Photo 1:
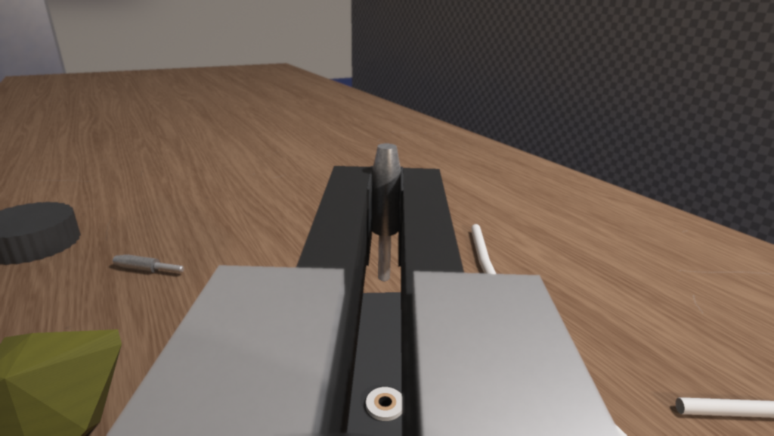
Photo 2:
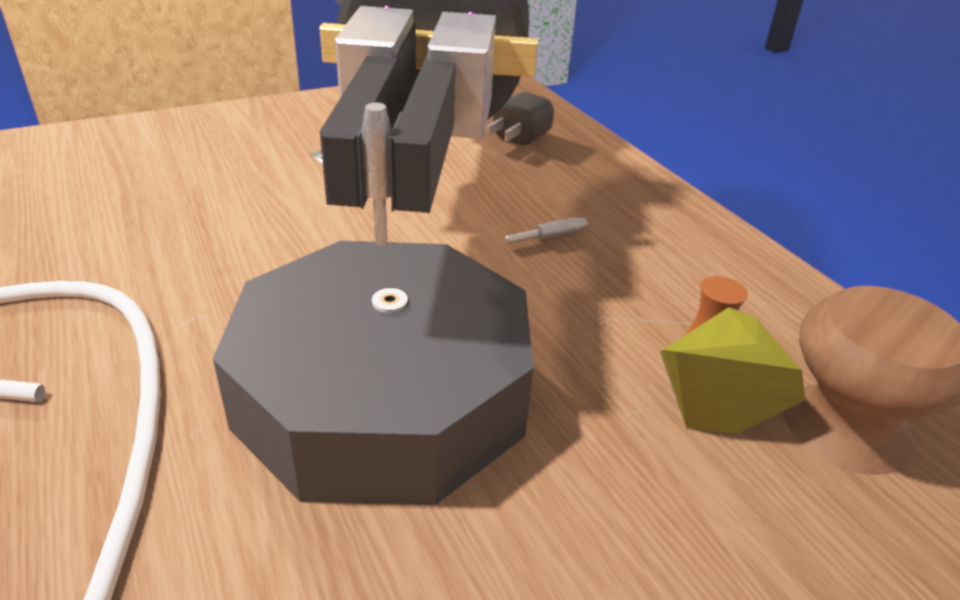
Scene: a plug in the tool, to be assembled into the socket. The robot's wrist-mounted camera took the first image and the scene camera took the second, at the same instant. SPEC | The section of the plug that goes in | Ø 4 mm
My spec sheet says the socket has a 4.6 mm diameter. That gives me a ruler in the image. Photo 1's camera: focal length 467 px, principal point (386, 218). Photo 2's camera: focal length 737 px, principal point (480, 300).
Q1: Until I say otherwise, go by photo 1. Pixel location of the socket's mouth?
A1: (385, 401)
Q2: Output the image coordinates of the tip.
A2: (383, 279)
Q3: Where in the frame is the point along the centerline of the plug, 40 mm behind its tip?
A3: (386, 162)
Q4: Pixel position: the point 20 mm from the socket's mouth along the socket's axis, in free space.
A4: (386, 353)
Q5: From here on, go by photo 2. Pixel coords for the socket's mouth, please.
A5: (389, 298)
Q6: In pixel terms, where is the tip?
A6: (381, 243)
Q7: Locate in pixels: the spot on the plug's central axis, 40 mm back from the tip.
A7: (376, 123)
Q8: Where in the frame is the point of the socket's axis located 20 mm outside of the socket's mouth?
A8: (388, 252)
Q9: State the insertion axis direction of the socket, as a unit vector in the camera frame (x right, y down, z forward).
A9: [-0.04, 0.80, 0.60]
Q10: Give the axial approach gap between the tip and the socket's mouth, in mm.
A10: 35.1 mm
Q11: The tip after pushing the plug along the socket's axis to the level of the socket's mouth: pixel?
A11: (385, 330)
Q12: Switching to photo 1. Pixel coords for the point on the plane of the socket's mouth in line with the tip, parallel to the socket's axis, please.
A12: (381, 361)
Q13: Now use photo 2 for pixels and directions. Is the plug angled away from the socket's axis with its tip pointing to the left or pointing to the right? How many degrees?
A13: 0°
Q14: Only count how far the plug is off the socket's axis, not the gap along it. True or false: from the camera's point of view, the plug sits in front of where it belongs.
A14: True
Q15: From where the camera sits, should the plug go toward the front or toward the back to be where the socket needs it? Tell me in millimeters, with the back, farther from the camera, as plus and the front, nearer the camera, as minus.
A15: +18.1 mm
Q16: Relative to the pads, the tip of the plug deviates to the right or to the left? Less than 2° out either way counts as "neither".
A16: neither
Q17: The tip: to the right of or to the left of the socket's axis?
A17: left
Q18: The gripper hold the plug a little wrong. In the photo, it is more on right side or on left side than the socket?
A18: Left side
